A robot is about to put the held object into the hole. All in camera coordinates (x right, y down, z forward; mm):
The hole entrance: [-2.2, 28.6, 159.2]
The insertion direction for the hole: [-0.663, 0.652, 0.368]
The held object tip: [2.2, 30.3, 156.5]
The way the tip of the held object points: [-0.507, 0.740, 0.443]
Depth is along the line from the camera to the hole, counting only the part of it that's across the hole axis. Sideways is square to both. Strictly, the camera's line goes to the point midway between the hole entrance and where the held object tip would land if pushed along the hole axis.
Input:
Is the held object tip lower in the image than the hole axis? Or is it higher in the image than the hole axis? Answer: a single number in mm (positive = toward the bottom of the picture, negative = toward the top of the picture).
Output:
5

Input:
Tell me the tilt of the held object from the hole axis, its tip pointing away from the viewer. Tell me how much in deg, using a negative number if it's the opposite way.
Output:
7

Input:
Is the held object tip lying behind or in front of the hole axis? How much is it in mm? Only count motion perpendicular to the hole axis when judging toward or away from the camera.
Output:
in front, 1 mm

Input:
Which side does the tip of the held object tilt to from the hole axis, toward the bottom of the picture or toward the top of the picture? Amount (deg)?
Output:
down, 9 degrees
